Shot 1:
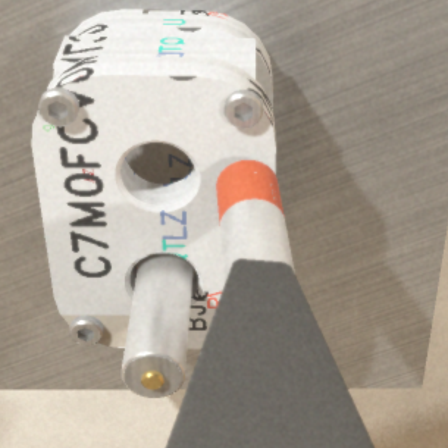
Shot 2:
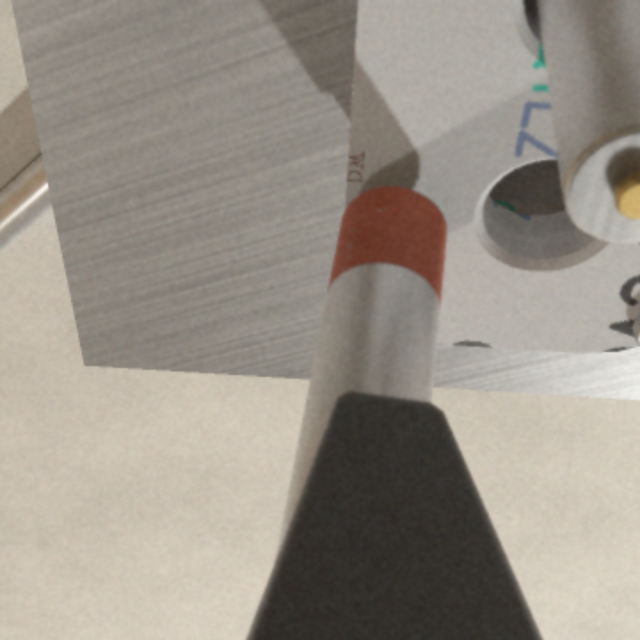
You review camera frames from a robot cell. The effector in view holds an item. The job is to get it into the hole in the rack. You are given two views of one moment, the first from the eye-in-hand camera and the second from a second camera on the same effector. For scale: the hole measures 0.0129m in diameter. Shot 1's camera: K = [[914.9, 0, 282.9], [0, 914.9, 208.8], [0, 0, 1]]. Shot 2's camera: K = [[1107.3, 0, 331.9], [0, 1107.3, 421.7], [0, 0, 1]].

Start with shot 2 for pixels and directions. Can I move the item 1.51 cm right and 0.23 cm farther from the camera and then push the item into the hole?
Not yet. Tilt the item's rear end 4° right and 3° farther from the camera, pivoting on its leading end. Then make that move, and guide it straight in.
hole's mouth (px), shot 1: (157, 177)
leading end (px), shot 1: (246, 184)
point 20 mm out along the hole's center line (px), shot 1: (147, 246)
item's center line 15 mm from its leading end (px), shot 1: (254, 238)
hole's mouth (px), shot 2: (548, 217)
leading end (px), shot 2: (394, 227)
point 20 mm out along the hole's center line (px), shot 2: (565, 367)
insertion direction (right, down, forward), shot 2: [0.05, -0.78, 0.63]
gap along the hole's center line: 0.26 cm
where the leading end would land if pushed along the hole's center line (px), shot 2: (394, 210)
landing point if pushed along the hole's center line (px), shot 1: (246, 176)
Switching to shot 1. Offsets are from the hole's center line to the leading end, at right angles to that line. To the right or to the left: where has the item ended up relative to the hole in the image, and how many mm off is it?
To the right, 15.2 mm
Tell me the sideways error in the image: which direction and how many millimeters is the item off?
Right, 15.2 mm
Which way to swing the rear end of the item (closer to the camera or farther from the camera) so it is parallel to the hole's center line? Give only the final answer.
closer
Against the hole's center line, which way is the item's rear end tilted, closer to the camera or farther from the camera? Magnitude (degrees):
farther, 2°
